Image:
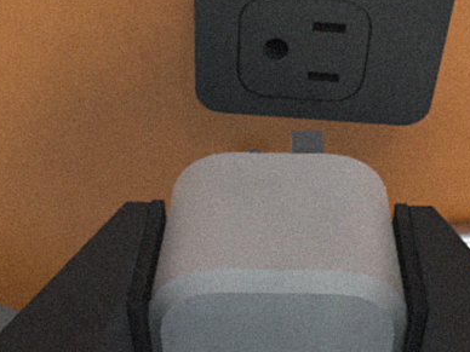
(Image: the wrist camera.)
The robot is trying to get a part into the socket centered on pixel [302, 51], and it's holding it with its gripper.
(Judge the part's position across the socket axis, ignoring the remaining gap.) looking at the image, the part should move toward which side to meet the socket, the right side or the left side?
the right side

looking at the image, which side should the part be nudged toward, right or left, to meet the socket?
right

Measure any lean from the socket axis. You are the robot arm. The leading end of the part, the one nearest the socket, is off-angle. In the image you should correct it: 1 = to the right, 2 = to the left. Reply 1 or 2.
1

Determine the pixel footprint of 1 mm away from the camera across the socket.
3.9

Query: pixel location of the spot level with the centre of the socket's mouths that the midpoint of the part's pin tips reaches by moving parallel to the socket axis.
(283,102)

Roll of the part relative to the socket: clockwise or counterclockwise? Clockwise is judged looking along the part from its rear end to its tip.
Counterclockwise

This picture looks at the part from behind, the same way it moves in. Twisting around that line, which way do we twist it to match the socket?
Clockwise.

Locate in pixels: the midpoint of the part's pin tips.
(280,156)

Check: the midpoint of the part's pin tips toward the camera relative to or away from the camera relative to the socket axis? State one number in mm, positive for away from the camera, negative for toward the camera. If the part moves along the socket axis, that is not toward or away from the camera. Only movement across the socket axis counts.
14.0

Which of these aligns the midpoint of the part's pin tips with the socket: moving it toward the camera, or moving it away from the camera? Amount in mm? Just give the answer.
14.0 mm toward

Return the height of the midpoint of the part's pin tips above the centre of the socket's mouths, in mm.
19.1

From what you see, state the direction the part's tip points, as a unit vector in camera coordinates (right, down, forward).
[0.00, -0.54, 0.84]

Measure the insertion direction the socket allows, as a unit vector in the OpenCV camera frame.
[0.03, -0.54, 0.84]
